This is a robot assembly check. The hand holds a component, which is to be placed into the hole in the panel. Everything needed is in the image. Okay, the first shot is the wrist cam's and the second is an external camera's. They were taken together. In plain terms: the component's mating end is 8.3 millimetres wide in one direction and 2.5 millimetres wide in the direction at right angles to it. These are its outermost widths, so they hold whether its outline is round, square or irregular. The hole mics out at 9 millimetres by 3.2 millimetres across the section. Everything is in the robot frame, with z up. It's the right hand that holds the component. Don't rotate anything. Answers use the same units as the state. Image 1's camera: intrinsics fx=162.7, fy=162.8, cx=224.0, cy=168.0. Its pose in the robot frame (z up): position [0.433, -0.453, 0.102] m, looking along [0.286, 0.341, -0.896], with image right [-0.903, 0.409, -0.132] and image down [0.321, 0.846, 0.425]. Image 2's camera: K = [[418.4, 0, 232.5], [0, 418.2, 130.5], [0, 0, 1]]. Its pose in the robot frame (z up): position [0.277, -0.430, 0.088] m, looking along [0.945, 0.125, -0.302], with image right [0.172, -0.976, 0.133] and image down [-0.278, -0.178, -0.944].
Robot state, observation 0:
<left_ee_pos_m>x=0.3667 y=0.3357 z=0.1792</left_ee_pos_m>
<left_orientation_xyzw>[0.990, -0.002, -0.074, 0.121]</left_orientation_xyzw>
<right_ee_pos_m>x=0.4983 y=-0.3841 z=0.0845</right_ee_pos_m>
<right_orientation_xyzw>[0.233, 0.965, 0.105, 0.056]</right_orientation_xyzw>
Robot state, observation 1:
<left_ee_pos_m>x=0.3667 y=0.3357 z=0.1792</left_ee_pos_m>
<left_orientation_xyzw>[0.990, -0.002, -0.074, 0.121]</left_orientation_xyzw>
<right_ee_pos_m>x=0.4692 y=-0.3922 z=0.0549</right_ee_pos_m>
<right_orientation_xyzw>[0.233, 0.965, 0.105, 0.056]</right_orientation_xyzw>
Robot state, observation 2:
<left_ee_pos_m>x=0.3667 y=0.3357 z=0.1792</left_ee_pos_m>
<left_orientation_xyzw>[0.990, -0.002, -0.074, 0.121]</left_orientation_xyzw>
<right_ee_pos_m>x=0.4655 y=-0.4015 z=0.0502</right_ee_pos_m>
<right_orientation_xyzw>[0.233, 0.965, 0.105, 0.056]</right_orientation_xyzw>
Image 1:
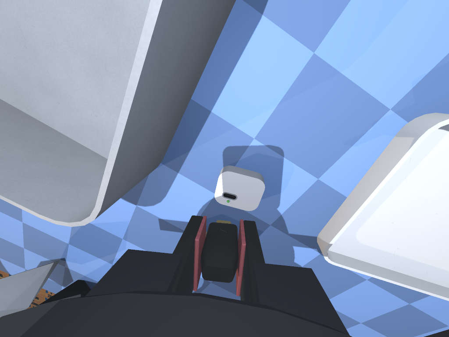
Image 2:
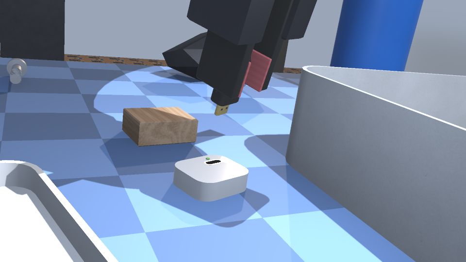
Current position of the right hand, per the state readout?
x=0.4655 y=-0.4015 z=0.0502
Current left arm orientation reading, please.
[0.990, -0.002, -0.074, 0.121]
